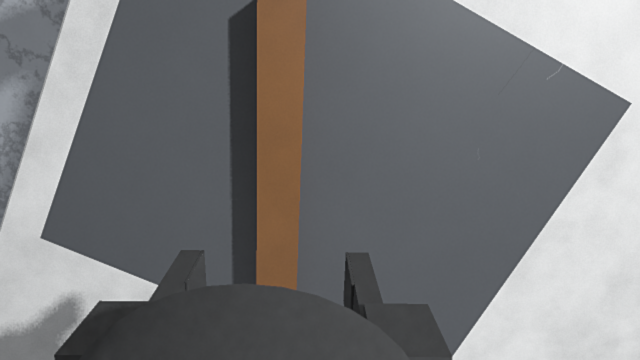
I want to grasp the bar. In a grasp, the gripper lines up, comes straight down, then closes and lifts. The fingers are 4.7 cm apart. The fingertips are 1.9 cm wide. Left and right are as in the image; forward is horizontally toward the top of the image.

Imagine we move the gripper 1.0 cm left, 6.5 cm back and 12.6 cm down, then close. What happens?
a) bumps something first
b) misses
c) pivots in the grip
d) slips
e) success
e

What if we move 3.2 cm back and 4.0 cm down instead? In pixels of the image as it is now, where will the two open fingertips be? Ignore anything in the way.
(232, 291) and (336, 293)

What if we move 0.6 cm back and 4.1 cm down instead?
(229, 239) and (336, 240)

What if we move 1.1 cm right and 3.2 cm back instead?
(242, 353) and (371, 354)
